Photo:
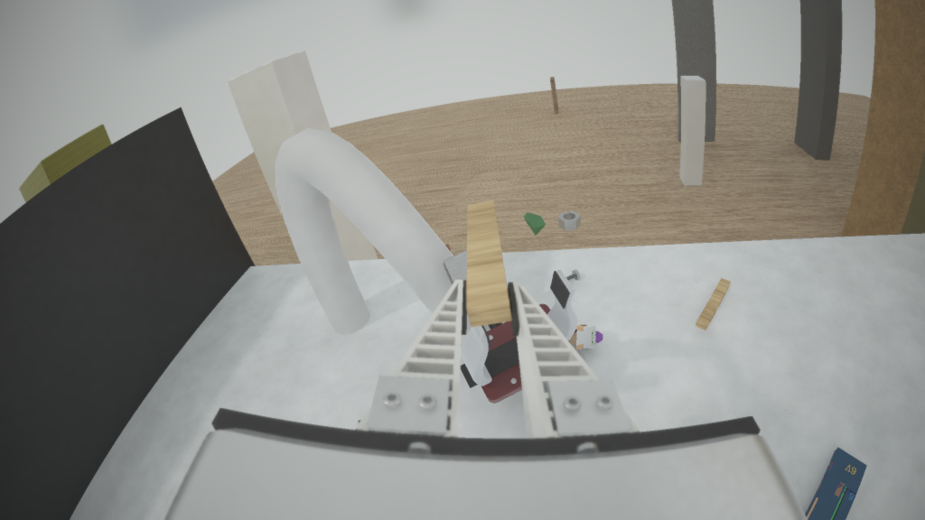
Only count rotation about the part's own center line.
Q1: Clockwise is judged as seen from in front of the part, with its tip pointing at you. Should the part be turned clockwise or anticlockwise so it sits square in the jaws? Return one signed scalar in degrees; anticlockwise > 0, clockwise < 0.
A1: 14

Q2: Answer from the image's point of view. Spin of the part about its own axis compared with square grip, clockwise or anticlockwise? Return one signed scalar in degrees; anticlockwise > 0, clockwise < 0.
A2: 14
